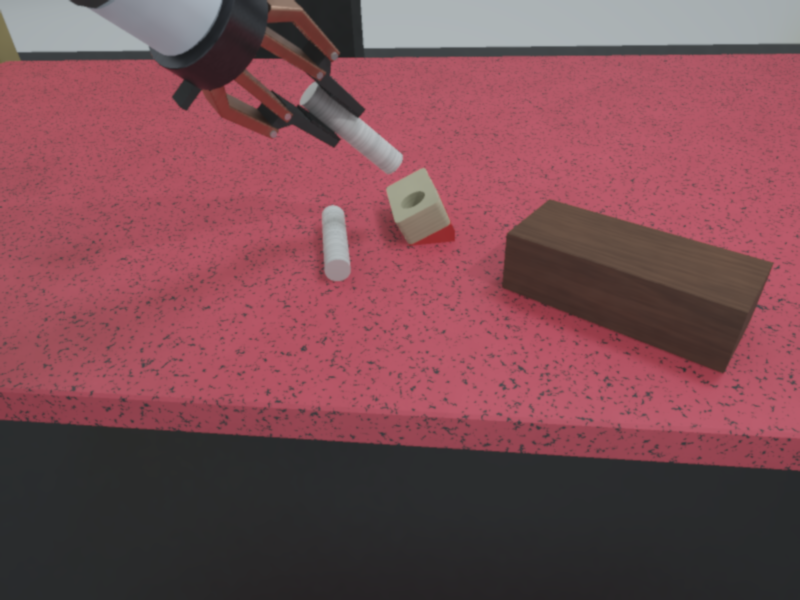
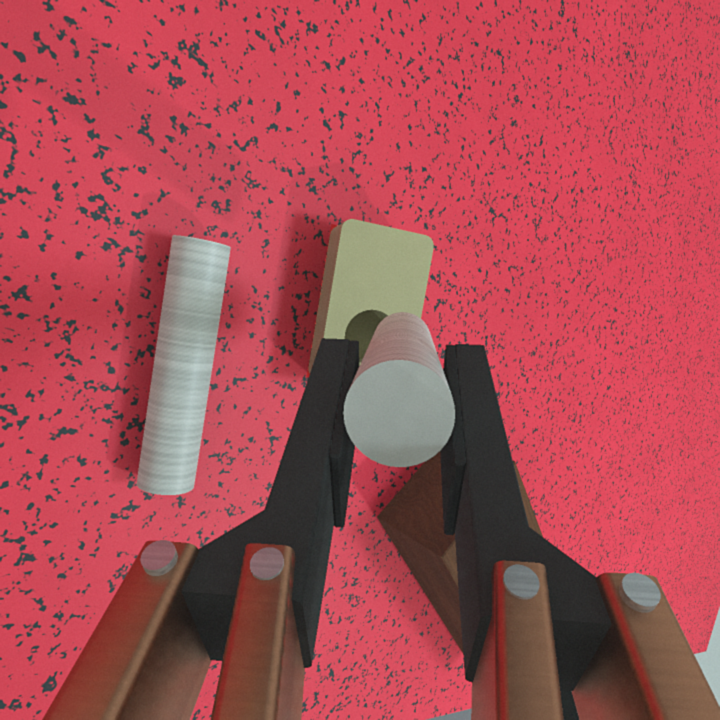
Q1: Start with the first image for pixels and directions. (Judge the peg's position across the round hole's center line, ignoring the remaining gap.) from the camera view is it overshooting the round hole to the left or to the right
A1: to the right

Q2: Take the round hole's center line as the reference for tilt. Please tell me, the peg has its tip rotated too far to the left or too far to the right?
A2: Too far to the right.

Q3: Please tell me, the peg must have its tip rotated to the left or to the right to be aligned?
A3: To the left.

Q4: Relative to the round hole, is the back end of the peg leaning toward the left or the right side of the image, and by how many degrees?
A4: Toward the left side, 19 degrees

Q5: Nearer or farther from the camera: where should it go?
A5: nearer

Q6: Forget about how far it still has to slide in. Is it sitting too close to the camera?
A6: No

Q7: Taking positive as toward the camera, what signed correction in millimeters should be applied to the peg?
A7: +2.1 mm

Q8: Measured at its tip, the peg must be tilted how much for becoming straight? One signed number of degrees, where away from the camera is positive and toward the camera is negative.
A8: -5°

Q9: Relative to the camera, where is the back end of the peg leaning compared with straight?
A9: Toward the camera
